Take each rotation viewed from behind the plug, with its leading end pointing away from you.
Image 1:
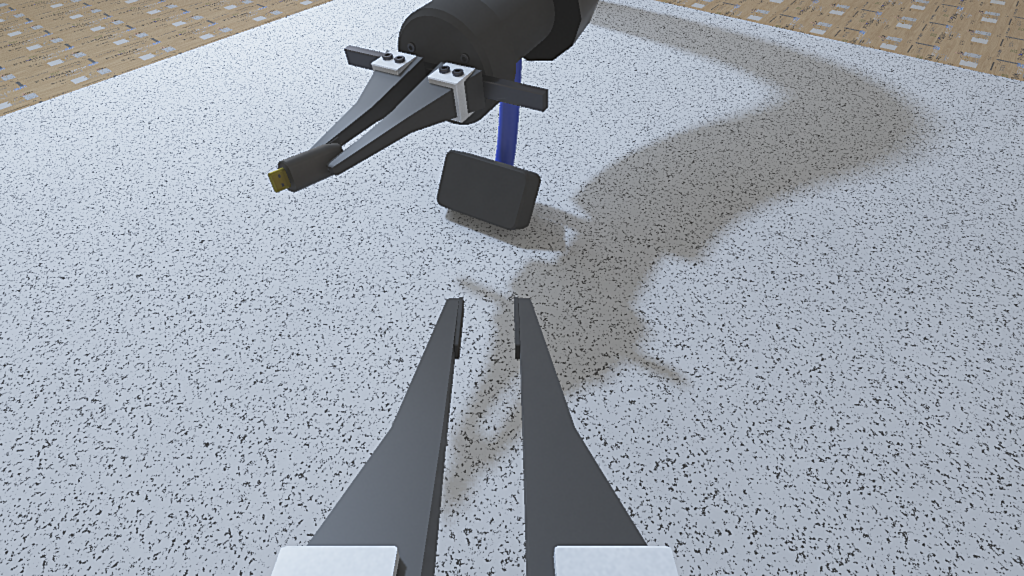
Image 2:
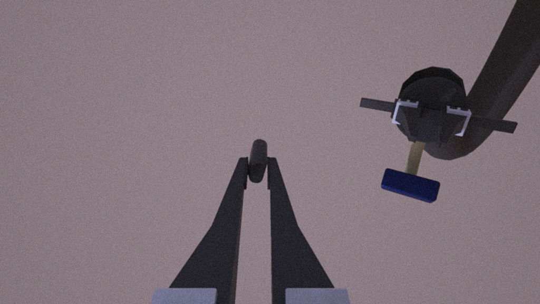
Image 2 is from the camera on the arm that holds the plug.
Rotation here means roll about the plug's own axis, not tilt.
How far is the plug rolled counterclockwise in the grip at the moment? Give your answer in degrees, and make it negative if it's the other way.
-15
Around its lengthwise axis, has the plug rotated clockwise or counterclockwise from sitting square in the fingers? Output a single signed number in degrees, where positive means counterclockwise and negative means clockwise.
-15
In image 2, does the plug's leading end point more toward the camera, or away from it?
away
